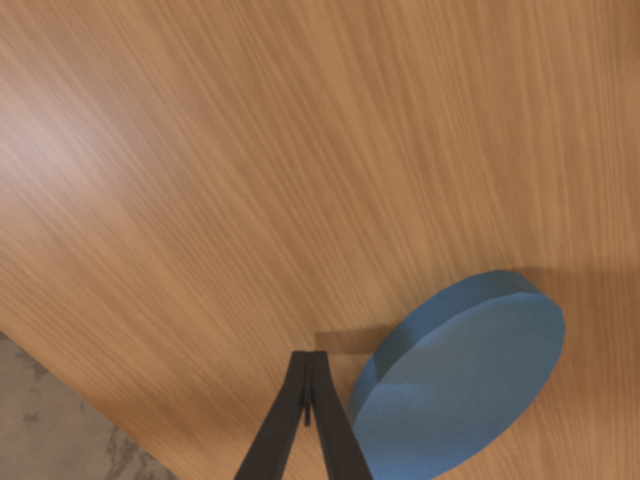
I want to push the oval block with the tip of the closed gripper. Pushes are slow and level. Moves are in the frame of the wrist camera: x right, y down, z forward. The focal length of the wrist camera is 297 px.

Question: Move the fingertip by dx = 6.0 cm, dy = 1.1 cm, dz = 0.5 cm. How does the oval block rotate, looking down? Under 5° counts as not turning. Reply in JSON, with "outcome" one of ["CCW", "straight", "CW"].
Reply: {"outcome": "CW"}

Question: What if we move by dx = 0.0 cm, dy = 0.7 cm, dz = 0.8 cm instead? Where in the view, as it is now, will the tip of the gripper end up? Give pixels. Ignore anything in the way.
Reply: (310, 370)

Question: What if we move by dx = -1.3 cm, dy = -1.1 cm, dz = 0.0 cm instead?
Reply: (279, 336)
